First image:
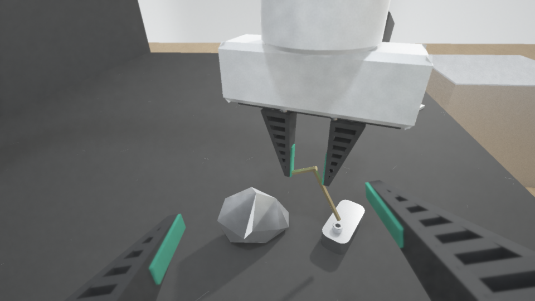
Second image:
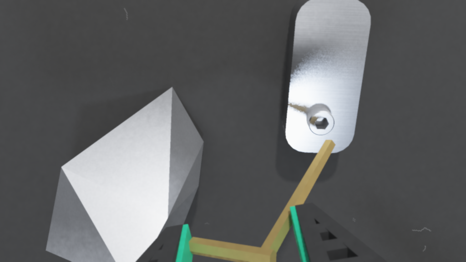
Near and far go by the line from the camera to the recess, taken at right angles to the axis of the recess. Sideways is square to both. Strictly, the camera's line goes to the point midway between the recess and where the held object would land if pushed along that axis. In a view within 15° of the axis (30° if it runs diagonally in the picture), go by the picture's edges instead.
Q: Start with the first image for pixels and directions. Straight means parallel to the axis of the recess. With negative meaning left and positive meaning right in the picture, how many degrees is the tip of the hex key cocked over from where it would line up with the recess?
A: 26.7°
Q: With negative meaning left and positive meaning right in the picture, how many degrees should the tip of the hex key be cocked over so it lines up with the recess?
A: -26.7°
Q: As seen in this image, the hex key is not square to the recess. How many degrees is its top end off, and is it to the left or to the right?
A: 26.7 degrees, to the left
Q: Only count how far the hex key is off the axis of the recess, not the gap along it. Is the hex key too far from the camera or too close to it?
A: Too close to the camera, by 3 mm.
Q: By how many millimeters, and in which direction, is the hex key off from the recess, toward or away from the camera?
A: 3 mm toward the camera
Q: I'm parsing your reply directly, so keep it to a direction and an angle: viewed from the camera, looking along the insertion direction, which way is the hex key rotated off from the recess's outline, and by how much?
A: counterclockwise 13.2°
